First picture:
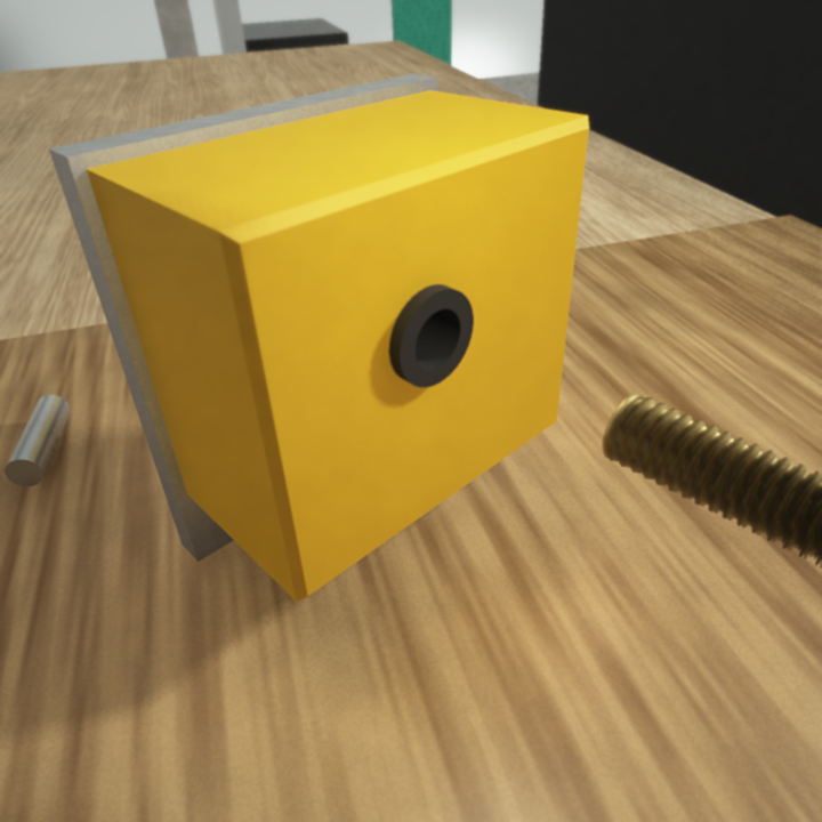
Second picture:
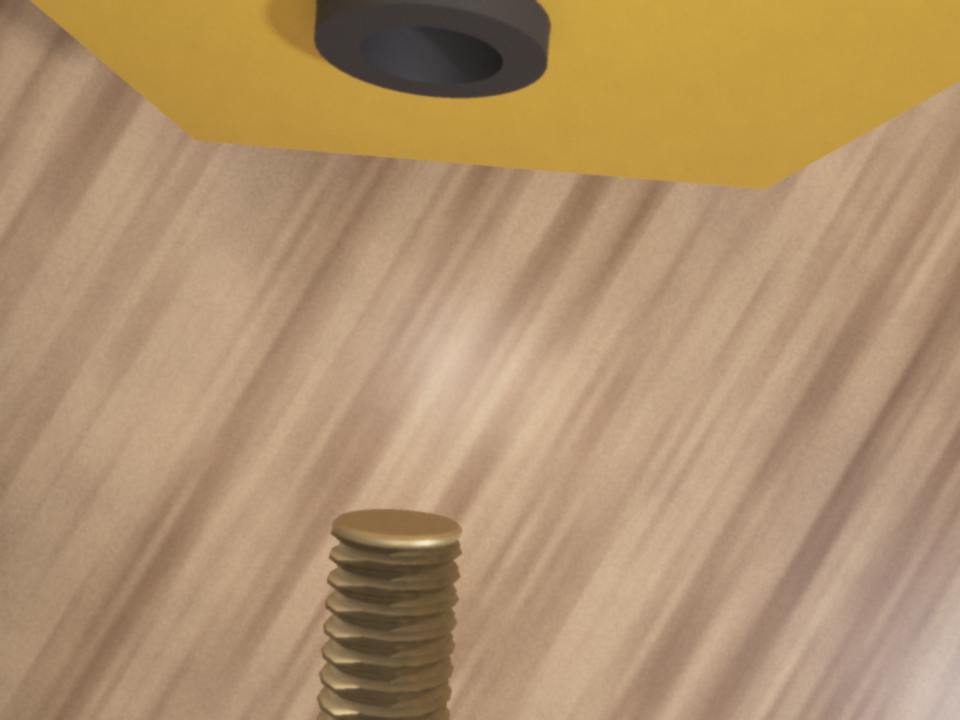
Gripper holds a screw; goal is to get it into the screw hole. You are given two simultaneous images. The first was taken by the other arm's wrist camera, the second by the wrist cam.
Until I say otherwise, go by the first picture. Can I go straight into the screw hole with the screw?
Yes. It's lined up and straight, so slide it straight in.
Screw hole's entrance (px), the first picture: (438, 339)
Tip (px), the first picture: (621, 425)
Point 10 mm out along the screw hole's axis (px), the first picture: (475, 357)
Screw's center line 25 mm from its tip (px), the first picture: (779, 499)
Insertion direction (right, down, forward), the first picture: [-0.68, -0.40, 0.61]
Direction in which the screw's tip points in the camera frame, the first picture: [-0.69, -0.40, 0.61]
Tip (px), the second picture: (398, 521)
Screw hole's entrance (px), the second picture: (431, 57)
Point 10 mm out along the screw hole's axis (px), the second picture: (423, 169)
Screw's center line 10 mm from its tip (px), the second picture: (389, 633)
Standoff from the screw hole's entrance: 41 mm
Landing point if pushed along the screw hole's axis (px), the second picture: (433, 57)
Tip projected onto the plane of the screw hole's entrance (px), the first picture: (439, 338)

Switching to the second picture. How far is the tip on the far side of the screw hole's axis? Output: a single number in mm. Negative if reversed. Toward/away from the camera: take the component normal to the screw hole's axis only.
0
